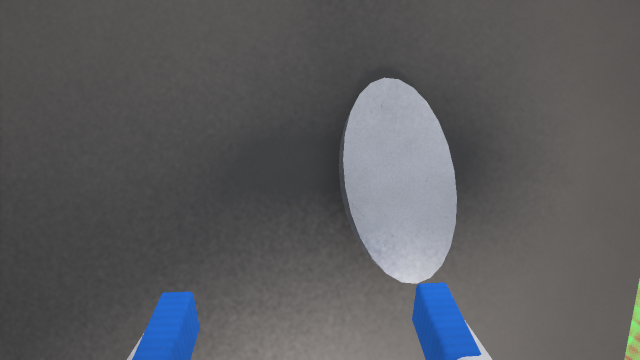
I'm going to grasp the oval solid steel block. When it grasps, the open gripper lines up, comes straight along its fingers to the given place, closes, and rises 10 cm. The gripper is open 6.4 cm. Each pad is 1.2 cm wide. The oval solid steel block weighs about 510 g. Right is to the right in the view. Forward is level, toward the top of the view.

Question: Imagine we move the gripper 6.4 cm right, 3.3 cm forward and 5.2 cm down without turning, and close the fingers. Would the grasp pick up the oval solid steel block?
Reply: No

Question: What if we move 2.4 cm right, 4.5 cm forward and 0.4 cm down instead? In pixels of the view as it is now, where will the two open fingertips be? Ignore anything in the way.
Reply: (281, 158) and (481, 154)

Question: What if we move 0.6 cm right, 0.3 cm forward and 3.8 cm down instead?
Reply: (239, 277) and (402, 272)
